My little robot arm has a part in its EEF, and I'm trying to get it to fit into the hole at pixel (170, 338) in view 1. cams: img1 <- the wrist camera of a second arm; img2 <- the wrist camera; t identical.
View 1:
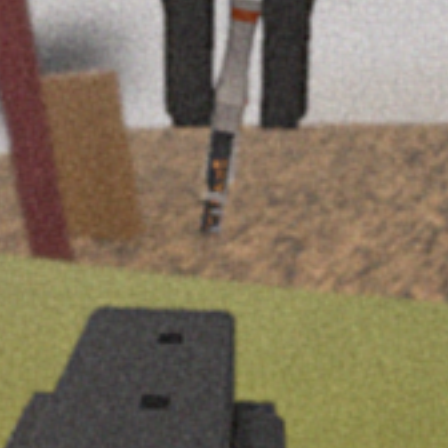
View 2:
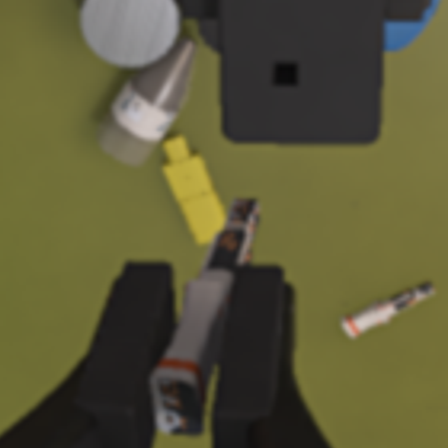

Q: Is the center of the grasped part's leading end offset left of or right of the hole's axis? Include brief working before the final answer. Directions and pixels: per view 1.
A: Tip at [209, 233], hole at [170, 338]
Gap along the axis ≈ 12.3 mm
Pushed straight in, it lands at [209, 299]
Its miss has a component of 38.8 px right
Scale that way ≈ 5.95 px/mm
Offset = 38.8 / 5.95 = 6.5 mm
Final answer: Right
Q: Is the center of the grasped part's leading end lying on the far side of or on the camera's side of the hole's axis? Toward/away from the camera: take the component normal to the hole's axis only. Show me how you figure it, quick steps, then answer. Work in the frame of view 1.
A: View 1: tip at [209, 233], hole at [170, 338]
View 2: tip at [247, 207], hole at [285, 74]
Let g be the gap along the axis, d the offset away from view 1's camera, and s the offset to the right in view 1
s ≈ 6.5 mm
In view 1 it looks 17.9 mm out along the axis: 0.9 g + 0.44 d - 0.01 s = 17.9
In view 2 it looks 20.3 mm out along the axis: 0.41 g + 0.9 d + 0.16 s = 20.3
Solving: g = 12.2 mm, d = 15.8 mm
Final answer: Far side
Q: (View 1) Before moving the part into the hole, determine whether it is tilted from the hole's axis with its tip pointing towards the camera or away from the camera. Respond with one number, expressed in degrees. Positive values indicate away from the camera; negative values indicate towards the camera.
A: -4
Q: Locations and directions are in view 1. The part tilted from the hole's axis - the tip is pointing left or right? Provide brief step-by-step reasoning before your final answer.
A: Tip at [209, 233]
30 mm back along its center line: [236, 60]
If it were straight, that would be at [210, 59]
The difference has a component of 26.3 px right
At about 6.04 px/mm, that's 26.3 / 6.04 = 4.4 mm
Its tail end leans asin(4.4 / 30) = 8° that way, so its tip points left
Final answer: Left
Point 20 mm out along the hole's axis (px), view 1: [168, 217]
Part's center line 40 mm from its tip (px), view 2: [176, 404]
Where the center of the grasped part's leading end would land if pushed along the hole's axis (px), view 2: [253, 166]
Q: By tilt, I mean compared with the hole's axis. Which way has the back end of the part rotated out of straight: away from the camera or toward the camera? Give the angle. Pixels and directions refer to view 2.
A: Away from the camera, 5°
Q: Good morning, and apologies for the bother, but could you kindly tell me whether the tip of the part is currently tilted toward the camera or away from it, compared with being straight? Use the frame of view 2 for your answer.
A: Toward
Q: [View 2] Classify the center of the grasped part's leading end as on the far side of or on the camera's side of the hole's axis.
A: Far side
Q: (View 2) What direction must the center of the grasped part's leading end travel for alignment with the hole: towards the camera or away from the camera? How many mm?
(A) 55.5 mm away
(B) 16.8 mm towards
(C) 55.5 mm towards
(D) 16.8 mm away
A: B
